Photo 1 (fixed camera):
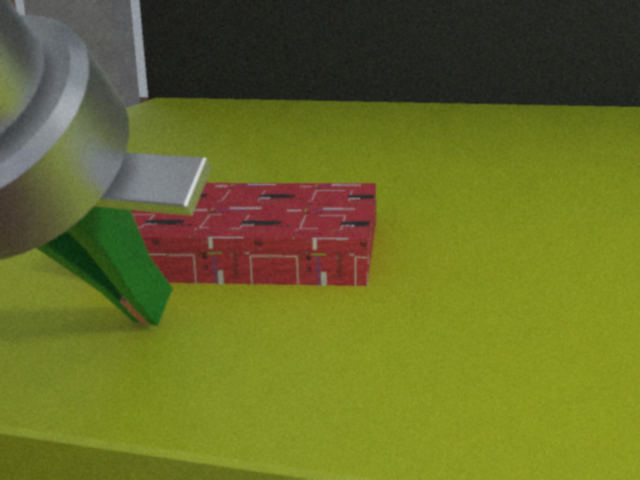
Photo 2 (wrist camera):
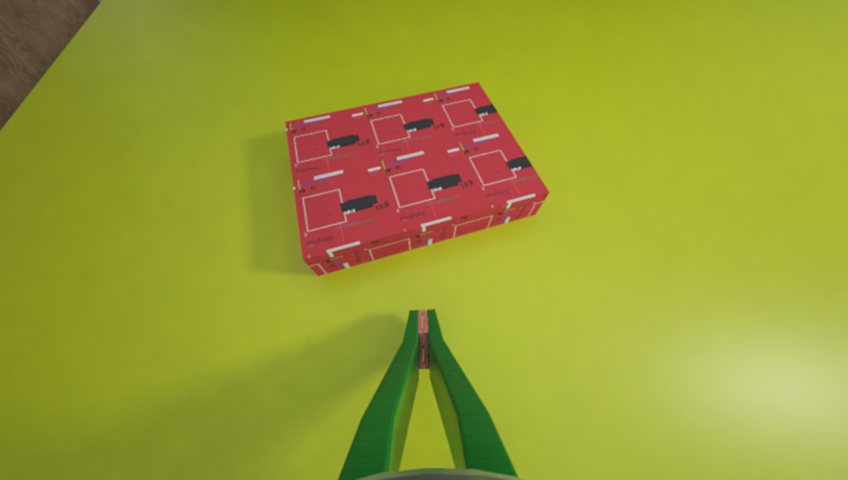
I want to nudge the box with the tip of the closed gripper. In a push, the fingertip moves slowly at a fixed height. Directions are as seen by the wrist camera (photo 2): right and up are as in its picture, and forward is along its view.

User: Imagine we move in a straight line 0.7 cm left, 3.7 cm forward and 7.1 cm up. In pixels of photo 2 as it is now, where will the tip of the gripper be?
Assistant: (412, 198)

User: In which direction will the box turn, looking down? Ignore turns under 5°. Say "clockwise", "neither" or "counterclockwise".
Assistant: neither

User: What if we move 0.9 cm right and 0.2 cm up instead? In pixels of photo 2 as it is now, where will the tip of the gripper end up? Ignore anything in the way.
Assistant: (440, 321)

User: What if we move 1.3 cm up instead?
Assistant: (422, 300)

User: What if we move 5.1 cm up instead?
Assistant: (422, 226)

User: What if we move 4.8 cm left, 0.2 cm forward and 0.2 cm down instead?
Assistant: (329, 329)

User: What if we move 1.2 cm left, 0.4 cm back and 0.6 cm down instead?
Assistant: (398, 340)
